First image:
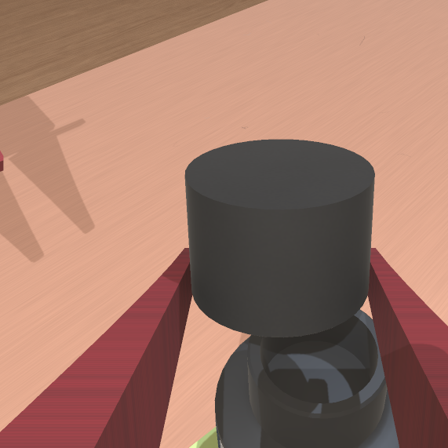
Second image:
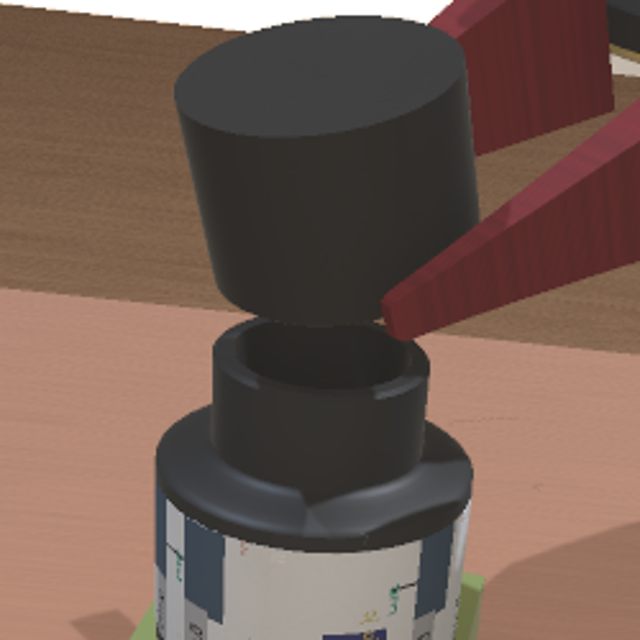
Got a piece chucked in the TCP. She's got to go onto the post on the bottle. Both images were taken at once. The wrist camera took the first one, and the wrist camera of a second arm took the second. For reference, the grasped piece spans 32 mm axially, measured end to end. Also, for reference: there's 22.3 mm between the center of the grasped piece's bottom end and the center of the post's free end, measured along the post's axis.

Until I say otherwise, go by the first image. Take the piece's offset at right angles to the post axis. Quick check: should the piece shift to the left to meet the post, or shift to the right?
It should shift to the right.
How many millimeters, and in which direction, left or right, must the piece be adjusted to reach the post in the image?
10.8 mm, right
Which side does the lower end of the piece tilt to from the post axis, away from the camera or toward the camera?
Toward
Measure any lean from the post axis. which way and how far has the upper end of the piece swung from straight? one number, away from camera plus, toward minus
+14°
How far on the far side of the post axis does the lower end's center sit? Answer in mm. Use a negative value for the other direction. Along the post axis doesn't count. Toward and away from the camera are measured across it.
3.3
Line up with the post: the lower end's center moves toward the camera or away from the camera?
Toward
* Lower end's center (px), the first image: x=280, y=282
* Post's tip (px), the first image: x=318, y=349
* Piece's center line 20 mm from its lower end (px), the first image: x=279, y=212
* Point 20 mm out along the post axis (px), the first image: x=321, y=299
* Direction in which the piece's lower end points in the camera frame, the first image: [0.00, 0.94, 0.33]
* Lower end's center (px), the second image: x=348, y=255
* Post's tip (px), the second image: x=322, y=351
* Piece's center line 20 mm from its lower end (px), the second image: x=330, y=143
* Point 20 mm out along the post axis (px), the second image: x=328, y=245
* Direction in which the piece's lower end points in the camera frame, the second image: [0.08, 0.74, 0.67]
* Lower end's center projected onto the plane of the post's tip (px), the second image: x=340, y=377
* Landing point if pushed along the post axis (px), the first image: x=280, y=338
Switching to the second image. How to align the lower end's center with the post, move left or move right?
Left
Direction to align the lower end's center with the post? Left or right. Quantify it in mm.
Left, 3.4 mm
